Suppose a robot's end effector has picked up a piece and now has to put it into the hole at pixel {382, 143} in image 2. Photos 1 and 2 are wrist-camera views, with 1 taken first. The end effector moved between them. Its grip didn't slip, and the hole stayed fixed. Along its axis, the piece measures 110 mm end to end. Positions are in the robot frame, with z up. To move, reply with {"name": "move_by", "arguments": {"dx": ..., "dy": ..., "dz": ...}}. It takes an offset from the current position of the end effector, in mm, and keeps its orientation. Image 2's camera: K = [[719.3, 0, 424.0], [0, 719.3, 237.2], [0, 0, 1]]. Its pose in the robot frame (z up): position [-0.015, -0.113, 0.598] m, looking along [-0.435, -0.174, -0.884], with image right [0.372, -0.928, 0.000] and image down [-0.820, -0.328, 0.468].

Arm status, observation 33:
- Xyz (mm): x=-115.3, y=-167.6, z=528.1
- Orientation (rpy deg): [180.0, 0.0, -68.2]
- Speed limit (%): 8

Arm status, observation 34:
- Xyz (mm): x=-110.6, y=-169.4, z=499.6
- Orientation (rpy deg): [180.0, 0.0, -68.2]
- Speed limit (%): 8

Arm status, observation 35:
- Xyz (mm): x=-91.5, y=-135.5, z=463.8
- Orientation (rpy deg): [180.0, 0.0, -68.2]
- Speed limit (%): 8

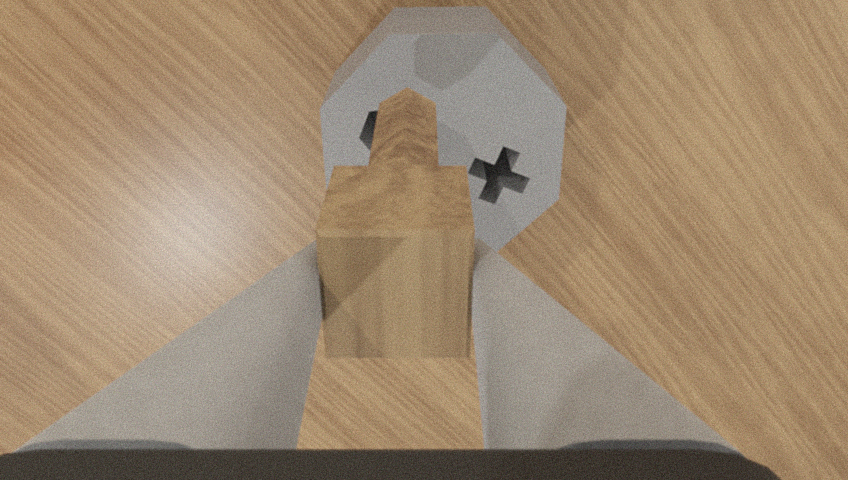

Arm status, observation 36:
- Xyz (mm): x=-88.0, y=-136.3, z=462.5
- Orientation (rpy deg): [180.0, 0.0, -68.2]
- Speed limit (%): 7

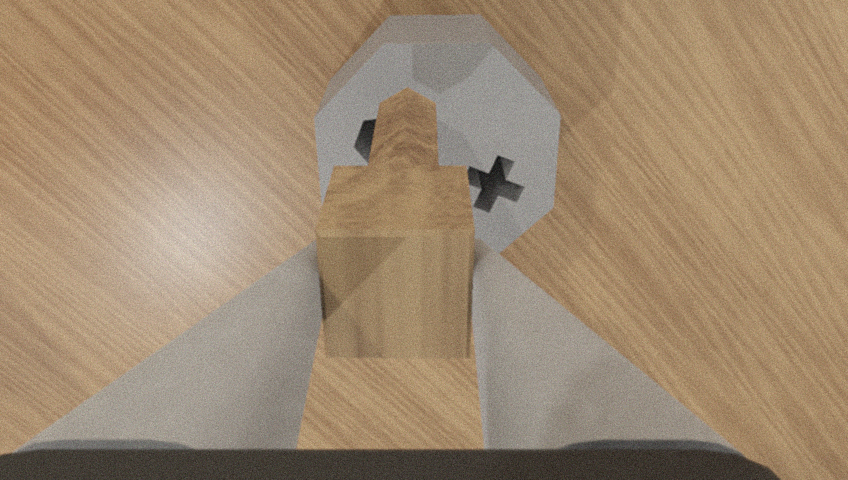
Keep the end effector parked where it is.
{"name": "move_by", "arguments": {"dx": 0.0, "dy": 0.0, "dz": 0.0}}

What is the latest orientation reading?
[180.0, 0.0, -68.2]

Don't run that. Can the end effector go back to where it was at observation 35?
{"name": "move_by", "arguments": {"dx": -3.5, "dy": 0.8, "dz": 1.3}}
